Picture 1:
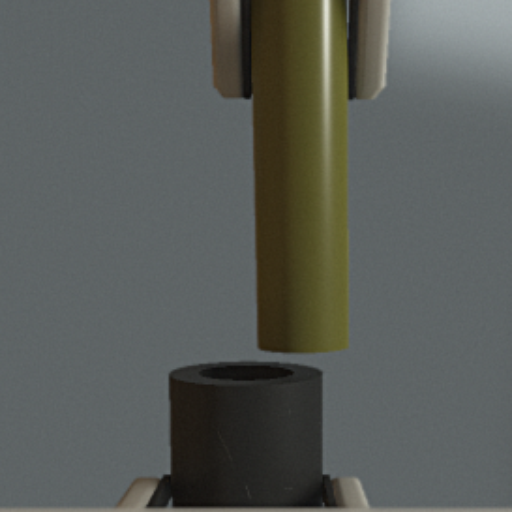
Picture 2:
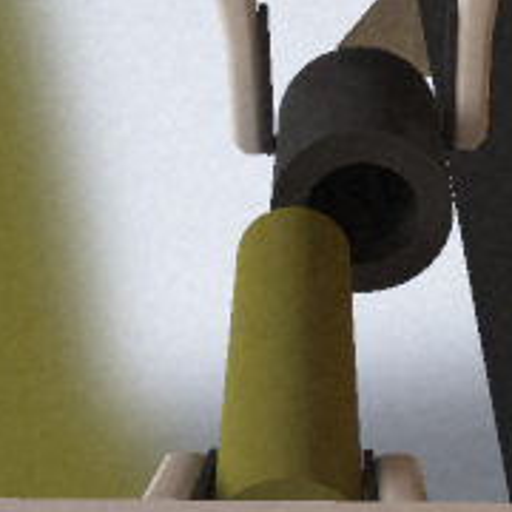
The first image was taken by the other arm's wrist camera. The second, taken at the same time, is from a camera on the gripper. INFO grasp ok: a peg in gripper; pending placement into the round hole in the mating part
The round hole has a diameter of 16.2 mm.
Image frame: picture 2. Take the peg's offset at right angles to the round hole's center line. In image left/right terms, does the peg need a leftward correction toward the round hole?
No
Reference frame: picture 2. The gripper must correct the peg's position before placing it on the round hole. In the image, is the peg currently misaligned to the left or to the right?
To the left
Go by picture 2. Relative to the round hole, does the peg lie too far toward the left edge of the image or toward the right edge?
It lies too far toward the left edge.
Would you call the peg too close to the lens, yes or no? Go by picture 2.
No
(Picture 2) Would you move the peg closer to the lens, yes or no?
Yes
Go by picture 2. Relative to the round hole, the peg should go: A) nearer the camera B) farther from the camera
A
